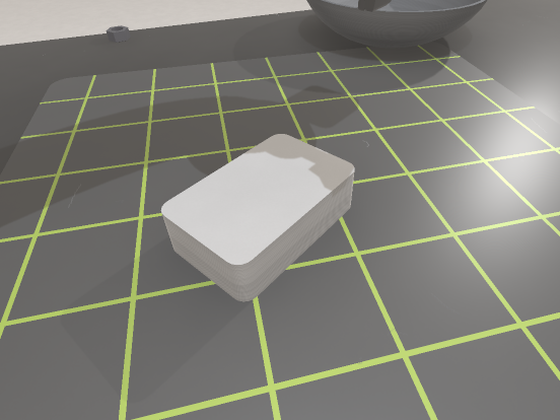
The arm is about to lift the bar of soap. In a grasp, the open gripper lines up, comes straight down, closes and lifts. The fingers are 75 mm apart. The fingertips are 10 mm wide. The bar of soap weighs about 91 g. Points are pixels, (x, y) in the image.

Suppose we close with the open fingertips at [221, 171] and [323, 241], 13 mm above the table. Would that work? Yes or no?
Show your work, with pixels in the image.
Way in: clear.
The fingers overlap it by 12 mm from their tips.
Width at the pads: 55 mm
Once gripped, the pads press on it about 5° from head-on.
Weight: about 91 g
Center of mass: [265, 205], 2 mm horizontally from the middle of where it's gripped
The pads can hold that.
Answer: Yes
